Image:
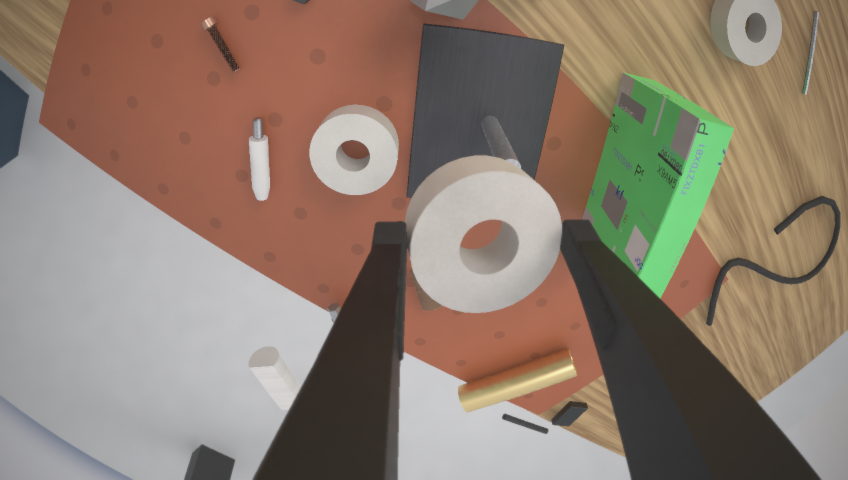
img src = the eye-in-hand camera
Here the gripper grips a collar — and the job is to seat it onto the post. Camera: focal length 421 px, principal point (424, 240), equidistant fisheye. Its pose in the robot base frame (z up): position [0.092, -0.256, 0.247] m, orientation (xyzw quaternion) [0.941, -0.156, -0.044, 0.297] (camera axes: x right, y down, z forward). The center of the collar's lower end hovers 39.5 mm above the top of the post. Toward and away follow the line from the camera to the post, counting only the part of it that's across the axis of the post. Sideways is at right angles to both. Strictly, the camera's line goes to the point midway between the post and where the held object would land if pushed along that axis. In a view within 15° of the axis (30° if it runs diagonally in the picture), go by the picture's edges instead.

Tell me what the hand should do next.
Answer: Tilt the collar's back end 10° left and 5° farther from the camera, pivoting on its leading end. Shift the collar 17.0 mm right and 6.4 mm farther from the camera. Then slide it straight on.
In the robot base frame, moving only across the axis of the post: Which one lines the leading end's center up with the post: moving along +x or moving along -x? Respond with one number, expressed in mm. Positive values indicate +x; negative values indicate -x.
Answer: 17.2
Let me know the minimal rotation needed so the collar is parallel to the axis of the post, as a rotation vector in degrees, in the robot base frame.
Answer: [5, -10, 0]
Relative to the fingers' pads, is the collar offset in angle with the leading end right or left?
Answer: left
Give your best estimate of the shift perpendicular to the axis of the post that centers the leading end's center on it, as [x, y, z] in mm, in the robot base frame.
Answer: [17.2, -5.9, 0.0]
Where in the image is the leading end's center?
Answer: (475, 224)
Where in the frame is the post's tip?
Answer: (510, 169)
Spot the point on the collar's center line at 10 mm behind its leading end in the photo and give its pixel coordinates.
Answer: (484, 239)
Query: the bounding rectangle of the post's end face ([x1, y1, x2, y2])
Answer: [499, 158, 521, 179]
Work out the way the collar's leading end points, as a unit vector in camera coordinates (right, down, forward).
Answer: [-0.14, -0.44, 0.89]
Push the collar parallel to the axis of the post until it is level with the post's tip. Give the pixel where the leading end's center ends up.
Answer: (463, 168)
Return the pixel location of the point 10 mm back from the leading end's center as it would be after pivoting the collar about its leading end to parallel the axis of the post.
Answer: (479, 243)
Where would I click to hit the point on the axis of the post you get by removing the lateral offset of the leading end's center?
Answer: (533, 224)
